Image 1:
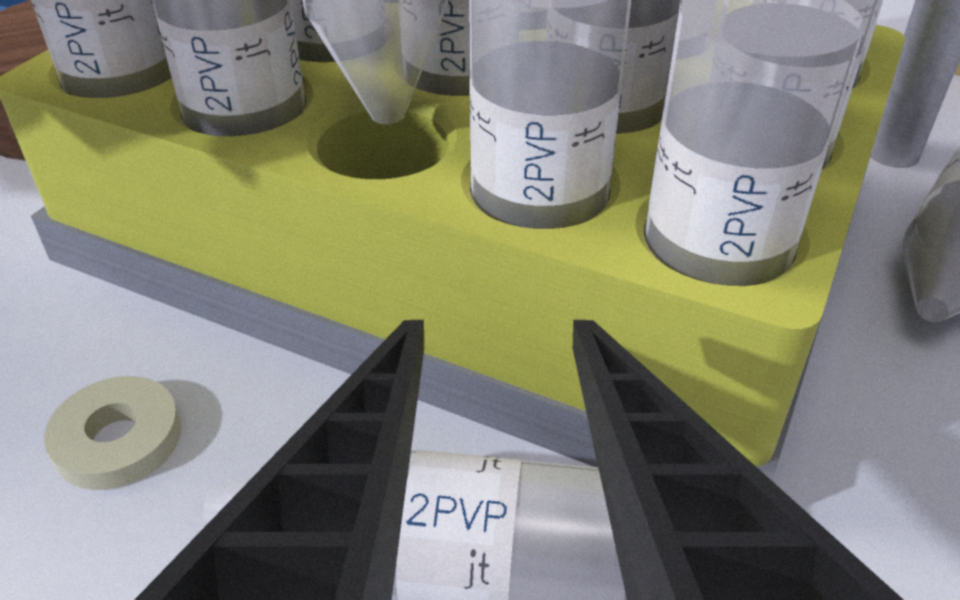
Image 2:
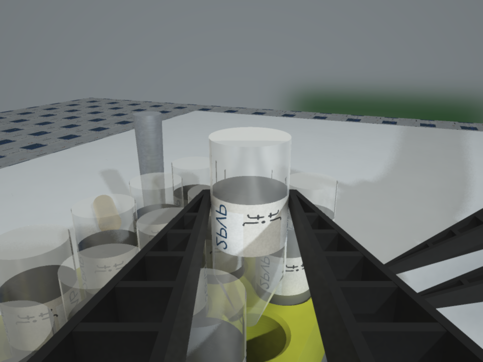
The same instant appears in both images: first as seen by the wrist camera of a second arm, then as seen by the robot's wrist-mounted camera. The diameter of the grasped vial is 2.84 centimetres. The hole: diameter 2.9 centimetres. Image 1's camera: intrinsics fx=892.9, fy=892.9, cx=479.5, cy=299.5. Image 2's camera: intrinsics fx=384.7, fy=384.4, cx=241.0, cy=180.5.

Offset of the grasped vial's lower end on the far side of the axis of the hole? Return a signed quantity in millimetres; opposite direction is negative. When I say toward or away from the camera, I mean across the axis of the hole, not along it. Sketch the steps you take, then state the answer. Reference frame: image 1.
Image 1: lower end at (388, 115), hole at (382, 136)
Image 2: lower end at (248, 320), hole at (251, 332)
Let g be the gap along the axis, d the offset away from image 1's camera, and s the offset to the right in image 1
s ≈ 1.7 mm
In image 1 it looks 4.5 mm out along the axis: 0.85 g + 0.53 d = 4.5
In image 2 it looks -1.1 mm across the axis (right is positive): -0.99 d - 0.15 s = -1.1
Solving: g = 4.8 mm, d = 0.9 mm
So: 0.9
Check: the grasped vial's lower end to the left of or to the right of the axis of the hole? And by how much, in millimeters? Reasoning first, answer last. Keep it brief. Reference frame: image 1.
Lower end at (388, 115), hole at (382, 136)
Gap along the axis ≈ 4.7 mm
Pushed straight in, it lands at (389, 133)
Its miss has a component of 7.7 px to the right
Scale that way ≈ 4.57 px/mm
Offset = 7.7 / 4.57 = 1.7 mm
So: right, 1.7 mm
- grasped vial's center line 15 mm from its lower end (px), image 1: (381, 51)
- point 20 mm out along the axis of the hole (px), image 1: (374, 52)
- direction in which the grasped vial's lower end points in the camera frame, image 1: [0.02, 0.74, 0.67]
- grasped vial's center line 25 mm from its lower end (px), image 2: (249, 269)
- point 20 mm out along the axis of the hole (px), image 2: (251, 291)
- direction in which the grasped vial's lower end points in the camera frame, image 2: [0.00, 0.94, 0.35]
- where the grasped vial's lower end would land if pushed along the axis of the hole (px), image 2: (248, 329)
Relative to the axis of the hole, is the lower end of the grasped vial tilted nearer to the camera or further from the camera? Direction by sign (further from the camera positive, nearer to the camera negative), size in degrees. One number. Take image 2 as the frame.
1
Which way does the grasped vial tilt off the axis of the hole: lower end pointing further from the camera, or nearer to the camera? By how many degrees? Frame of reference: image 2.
further, 1 degree
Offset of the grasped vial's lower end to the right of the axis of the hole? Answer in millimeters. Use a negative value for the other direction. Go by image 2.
-1.1
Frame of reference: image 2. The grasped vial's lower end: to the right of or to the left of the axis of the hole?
left
